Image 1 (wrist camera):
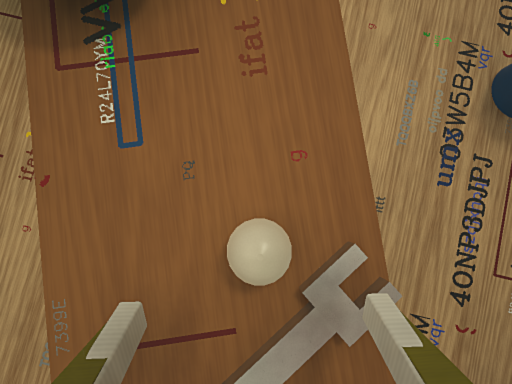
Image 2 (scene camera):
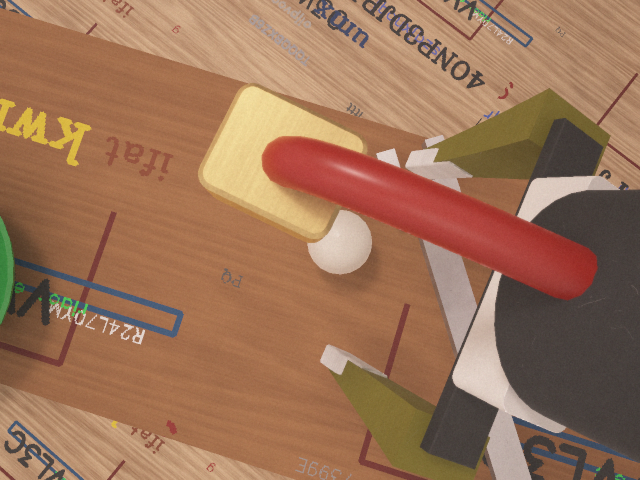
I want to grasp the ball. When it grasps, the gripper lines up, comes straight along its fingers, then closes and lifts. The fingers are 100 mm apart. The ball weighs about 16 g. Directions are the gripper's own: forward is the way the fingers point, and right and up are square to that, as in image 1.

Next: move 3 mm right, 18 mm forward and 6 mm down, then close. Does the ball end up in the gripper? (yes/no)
no
